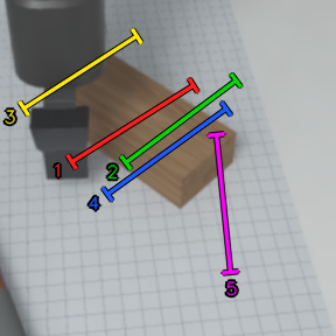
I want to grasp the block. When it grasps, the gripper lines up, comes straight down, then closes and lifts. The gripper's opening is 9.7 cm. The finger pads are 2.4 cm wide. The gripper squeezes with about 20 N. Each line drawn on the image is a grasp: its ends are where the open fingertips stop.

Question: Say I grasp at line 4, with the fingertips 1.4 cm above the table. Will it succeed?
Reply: Yes
